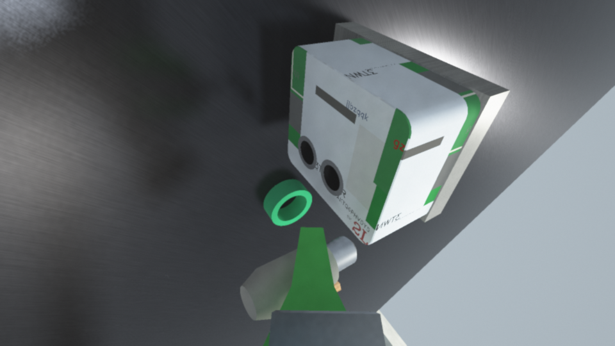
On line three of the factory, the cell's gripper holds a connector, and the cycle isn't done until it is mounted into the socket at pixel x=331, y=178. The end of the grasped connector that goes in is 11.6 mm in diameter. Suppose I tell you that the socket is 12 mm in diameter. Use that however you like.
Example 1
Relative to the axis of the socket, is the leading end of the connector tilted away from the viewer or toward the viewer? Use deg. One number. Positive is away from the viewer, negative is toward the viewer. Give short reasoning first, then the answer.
Leading end at [349, 248]
30 mm back along its center line: [288, 281]
If it were straight, that would be at [285, 282]
The difference has a component of 3.3 px toward the viewer
At about 0.81 px/mm, that's 3.3 / 0.81 = 4.1 mm
Its rear end leans asin(4.1 / 30) = 8° that way, so its leading end points away from the viewer
So: 8
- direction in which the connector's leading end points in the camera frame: [0.79, -0.24, 0.56]
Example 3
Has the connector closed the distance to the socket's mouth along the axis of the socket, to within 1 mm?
no
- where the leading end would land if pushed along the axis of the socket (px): [362, 241]
